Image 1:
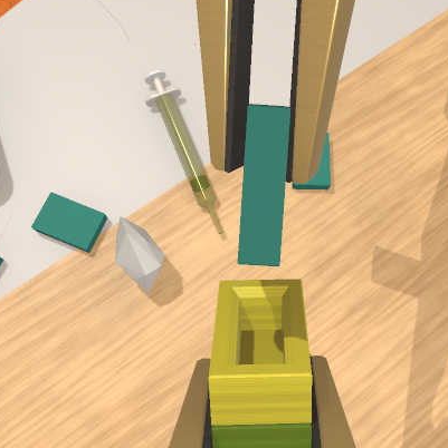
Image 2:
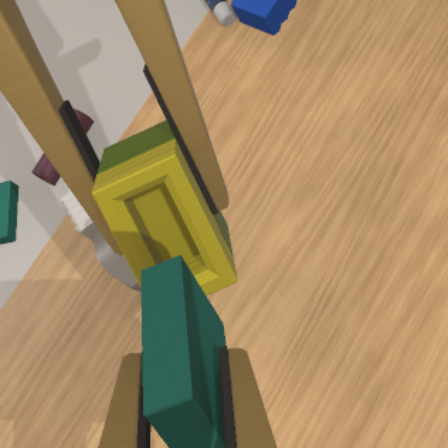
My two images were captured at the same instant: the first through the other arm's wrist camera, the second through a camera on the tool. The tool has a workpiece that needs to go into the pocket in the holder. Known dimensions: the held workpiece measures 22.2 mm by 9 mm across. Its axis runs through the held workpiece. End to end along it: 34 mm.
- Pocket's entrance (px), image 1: (260, 321)
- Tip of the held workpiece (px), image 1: (258, 252)
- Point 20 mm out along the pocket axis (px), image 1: (258, 243)
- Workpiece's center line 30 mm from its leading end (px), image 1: (267, 123)
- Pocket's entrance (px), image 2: (165, 238)
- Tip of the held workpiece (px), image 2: (183, 296)
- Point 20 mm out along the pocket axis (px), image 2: (165, 280)
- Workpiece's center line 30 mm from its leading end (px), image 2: (193, 423)
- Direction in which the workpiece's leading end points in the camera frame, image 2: [-0.09, -0.46, 0.88]
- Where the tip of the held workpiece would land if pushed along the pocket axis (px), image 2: (182, 269)
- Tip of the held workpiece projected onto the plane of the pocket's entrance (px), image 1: (259, 299)

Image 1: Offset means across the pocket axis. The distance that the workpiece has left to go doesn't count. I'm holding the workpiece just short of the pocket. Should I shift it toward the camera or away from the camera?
I should shift it toward the camera.

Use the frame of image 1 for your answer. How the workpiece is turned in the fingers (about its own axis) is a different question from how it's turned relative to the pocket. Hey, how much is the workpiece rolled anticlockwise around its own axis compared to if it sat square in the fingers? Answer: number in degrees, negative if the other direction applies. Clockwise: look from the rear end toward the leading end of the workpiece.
22.6

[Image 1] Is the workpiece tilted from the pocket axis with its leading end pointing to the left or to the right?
Left

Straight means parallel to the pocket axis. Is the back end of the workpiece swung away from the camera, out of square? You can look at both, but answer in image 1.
Yes

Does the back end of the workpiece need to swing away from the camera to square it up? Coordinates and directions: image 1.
No
